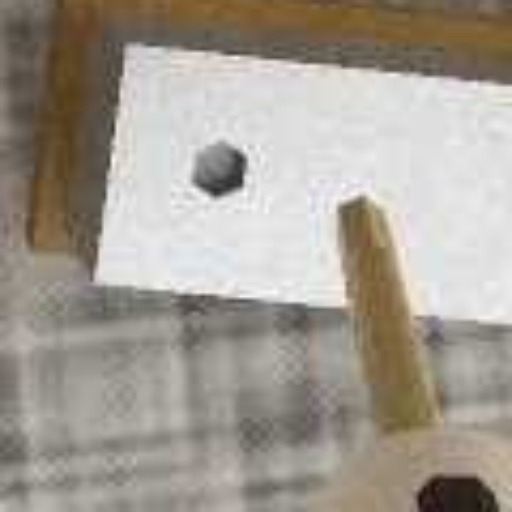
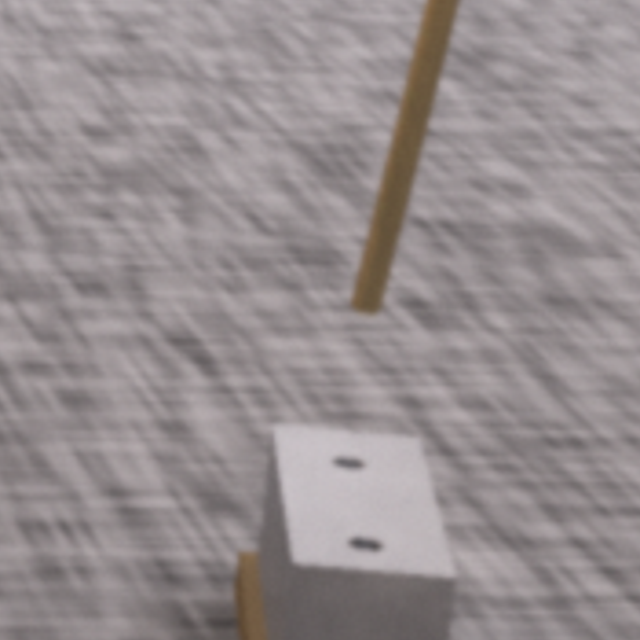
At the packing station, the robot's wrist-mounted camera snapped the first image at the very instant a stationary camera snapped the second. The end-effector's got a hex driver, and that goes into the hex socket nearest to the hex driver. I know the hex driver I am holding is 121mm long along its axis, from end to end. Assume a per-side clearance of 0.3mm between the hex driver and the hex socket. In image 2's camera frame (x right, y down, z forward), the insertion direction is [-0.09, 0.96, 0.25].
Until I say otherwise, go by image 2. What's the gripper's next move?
Tilt the hex driver's rear end 7.0° left and 7.7° to the far side, pivoting on its tip. Move the hex driver 3.1 mm right and 3.5 mm to the near side. Then guide it straight in.
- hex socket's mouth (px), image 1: [220, 170]
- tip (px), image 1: [359, 220]
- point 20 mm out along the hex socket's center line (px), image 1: [277, 235]
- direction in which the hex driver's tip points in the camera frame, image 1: [0.06, -0.23, 0.97]
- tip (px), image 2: [364, 309]
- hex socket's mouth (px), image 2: [365, 544]
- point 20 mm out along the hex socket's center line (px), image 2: [386, 368]
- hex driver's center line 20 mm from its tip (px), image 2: [407, 141]
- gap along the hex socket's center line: 25.2 mm
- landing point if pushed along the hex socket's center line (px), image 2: [339, 530]
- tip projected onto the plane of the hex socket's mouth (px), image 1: [276, 139]
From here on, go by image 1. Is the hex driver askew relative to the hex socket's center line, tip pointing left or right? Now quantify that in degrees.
9.1° right
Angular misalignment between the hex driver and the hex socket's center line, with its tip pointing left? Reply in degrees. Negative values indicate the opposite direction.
-9.1
